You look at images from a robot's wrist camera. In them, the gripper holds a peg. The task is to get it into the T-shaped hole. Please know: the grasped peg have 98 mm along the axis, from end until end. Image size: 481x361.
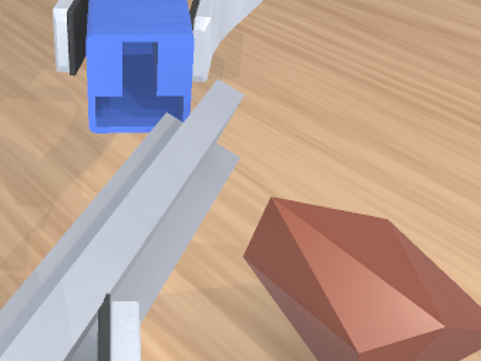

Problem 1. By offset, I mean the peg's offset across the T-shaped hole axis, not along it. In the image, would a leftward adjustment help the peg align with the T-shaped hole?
Yes
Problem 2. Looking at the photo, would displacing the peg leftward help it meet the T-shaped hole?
Yes
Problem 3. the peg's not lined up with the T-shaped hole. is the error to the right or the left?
to the right
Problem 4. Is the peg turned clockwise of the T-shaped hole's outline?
Yes.
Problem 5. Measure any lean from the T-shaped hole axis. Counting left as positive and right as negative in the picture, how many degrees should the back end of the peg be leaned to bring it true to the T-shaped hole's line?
-21°
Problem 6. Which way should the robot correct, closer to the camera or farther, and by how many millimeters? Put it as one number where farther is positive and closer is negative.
-5 mm
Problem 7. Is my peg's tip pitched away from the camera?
Yes.
